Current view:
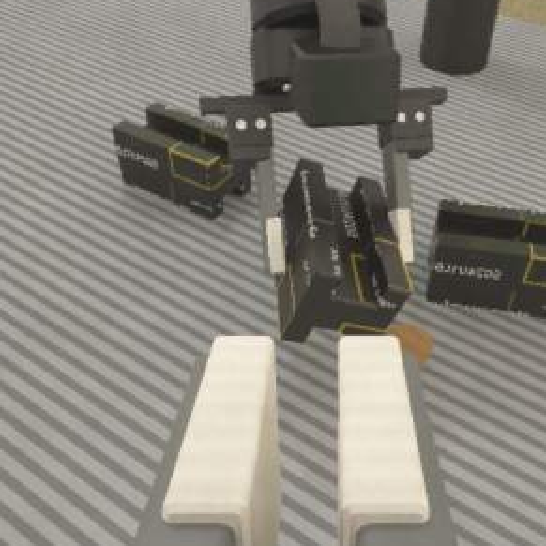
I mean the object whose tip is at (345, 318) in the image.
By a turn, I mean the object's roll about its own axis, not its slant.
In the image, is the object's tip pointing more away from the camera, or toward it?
toward
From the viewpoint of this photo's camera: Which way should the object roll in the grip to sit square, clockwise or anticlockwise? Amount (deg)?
20 degrees anticlockwise
